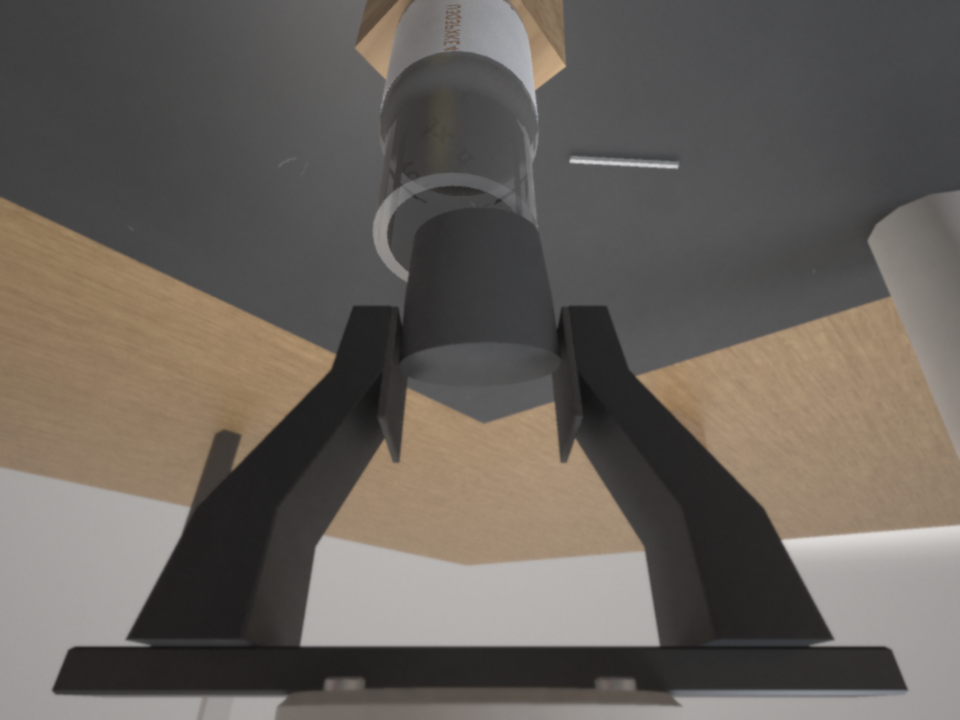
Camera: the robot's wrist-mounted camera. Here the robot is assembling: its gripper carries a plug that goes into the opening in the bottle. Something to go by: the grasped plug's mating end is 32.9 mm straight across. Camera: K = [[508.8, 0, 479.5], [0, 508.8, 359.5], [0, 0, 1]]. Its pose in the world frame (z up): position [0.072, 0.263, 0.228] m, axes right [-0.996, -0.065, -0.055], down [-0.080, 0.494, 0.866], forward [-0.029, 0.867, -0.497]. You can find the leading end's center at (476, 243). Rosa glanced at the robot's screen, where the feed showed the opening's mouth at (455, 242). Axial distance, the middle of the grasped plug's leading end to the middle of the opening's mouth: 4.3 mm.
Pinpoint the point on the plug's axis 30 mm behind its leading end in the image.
(480, 367)
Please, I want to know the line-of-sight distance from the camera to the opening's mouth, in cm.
12.7 cm
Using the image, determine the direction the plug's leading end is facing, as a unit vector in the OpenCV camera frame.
[-0.03, -0.96, 0.28]
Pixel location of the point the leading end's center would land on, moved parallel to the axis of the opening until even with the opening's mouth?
(476, 230)
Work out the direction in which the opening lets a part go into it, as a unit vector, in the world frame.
[0.05, 0.05, -1.00]
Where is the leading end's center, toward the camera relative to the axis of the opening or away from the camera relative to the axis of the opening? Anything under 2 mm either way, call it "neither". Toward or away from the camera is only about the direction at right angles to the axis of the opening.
toward
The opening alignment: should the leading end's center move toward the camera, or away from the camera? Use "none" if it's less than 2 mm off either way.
away
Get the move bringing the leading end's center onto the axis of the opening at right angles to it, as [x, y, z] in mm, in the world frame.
[4.8, 4.2, 0.5]
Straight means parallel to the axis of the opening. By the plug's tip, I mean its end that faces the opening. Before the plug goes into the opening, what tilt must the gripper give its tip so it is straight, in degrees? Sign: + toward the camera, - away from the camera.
-16°
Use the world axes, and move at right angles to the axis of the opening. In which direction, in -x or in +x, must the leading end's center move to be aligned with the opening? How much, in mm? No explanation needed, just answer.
+x, 4.8 mm
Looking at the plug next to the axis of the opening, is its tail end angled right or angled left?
right
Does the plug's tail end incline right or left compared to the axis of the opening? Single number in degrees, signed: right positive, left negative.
2
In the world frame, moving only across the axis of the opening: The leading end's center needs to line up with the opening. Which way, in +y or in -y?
+y
